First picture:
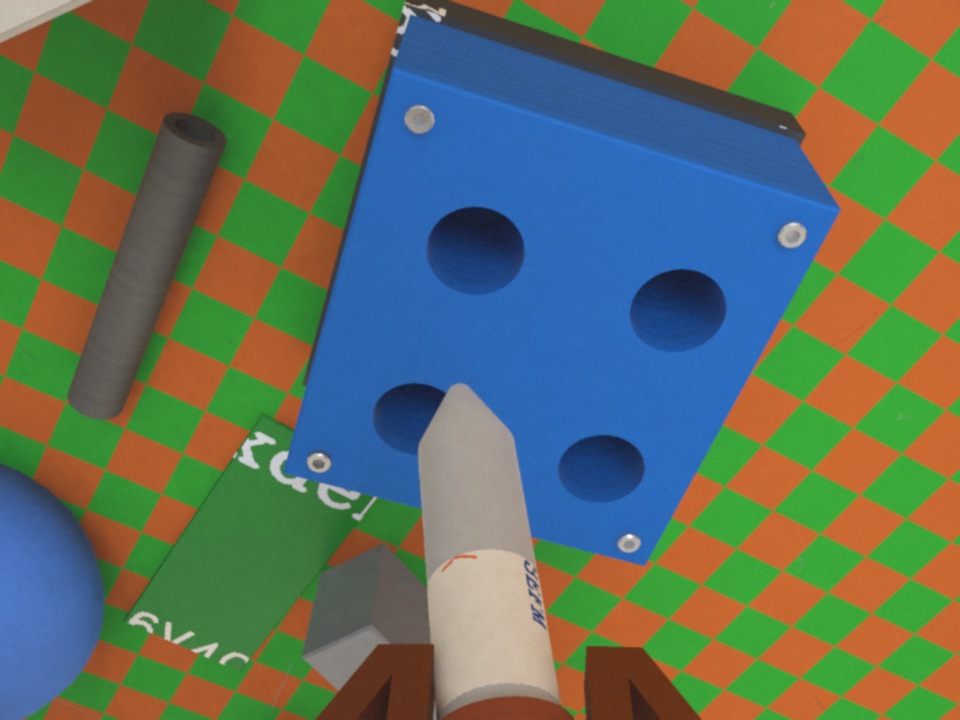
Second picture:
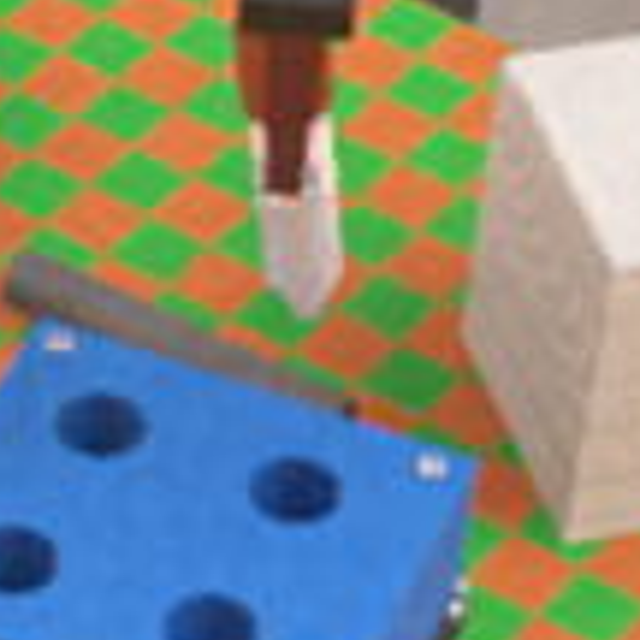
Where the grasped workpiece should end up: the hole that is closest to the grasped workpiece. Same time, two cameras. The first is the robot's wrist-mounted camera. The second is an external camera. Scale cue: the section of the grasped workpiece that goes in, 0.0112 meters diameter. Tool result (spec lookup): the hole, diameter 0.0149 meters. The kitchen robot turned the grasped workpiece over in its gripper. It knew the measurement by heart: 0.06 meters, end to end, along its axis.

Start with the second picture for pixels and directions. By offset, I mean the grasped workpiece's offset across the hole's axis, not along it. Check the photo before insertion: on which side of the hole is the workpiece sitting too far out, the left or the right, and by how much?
The left, 0.7 mm

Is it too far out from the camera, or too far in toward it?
Too far out from the camera, 0.9 mm.

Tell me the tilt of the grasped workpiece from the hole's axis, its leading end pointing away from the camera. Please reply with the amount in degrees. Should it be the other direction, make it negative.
7

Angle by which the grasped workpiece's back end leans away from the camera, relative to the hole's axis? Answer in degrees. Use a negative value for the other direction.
-7
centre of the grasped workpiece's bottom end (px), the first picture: [459, 392]
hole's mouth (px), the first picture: [475, 251]
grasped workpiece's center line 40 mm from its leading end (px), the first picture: [494, 679]
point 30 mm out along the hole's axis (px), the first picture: [468, 357]
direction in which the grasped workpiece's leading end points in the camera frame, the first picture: [-0.10, -0.64, 0.77]
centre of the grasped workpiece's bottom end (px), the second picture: [308, 312]
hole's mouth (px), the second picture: [294, 490]
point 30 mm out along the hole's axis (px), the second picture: [309, 349]
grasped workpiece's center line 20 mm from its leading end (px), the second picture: [299, 221]
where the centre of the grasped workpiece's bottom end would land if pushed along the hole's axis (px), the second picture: [290, 485]
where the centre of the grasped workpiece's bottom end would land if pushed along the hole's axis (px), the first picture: [469, 256]

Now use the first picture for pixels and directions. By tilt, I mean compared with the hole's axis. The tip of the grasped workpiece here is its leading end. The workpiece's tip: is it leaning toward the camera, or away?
toward

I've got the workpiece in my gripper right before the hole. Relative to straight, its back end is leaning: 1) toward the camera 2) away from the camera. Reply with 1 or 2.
2

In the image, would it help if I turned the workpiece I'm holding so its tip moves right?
Yes

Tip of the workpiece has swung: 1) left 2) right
1
